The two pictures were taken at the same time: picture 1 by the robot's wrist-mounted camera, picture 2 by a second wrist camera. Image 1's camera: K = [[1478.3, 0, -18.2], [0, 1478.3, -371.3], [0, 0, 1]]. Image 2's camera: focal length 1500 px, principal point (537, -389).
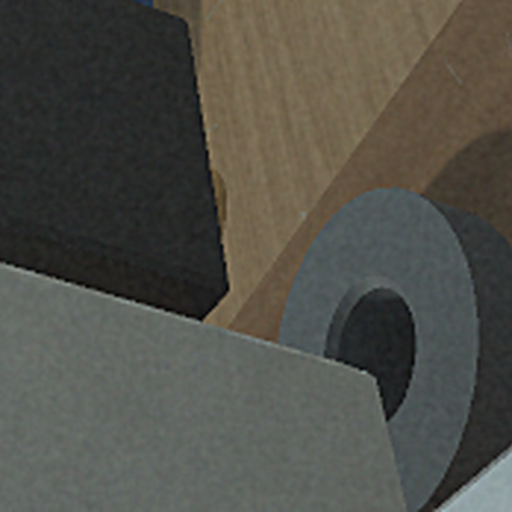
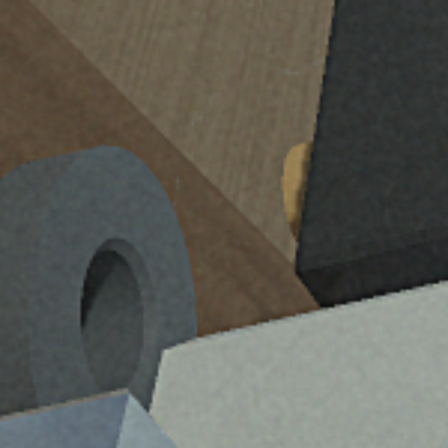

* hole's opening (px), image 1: (367, 352)
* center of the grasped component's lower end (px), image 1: (199, 221)
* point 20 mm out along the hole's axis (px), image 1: (125, 272)
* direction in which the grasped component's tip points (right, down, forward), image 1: [0.91, 0.36, 0.22]
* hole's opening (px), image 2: (120, 318)
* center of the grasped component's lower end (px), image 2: (306, 199)
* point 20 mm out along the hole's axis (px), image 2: (392, 264)
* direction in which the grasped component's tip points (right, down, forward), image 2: [-0.94, 0.29, 0.18]
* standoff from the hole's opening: 13.0 mm
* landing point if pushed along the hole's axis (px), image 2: (140, 234)
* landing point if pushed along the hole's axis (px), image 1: (347, 272)

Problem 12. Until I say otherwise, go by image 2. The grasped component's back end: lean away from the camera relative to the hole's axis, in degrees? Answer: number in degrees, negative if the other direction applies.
-2

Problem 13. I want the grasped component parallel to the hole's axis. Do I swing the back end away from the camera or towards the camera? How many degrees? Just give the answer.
2° away

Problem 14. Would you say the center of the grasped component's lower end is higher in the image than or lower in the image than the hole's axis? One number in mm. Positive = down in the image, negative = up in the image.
-5.2

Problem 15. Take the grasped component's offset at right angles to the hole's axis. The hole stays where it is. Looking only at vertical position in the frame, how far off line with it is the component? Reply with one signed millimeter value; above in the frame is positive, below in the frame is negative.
+5.2 mm

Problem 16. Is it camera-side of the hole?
No.
